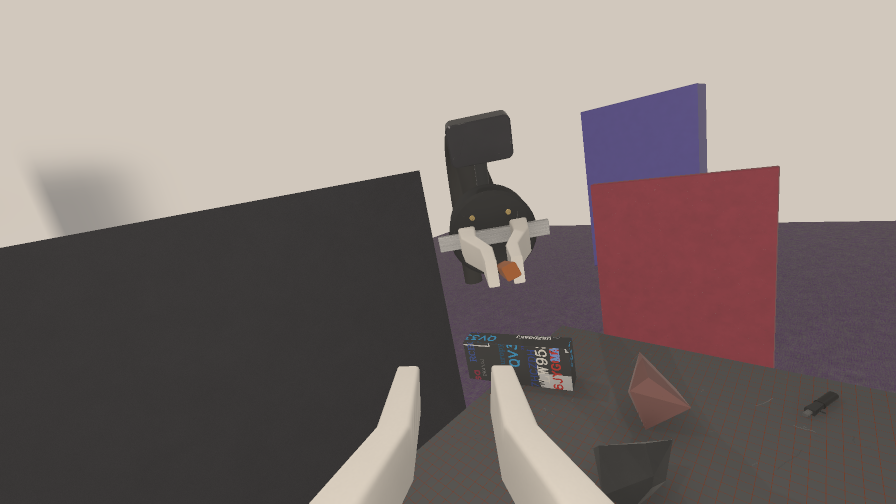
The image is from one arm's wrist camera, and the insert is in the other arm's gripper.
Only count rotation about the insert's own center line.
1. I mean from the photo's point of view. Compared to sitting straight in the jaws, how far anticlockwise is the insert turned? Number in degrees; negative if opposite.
19
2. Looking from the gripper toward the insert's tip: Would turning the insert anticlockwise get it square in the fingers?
Yes
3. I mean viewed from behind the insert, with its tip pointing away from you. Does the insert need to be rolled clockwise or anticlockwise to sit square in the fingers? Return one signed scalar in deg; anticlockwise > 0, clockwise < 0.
19
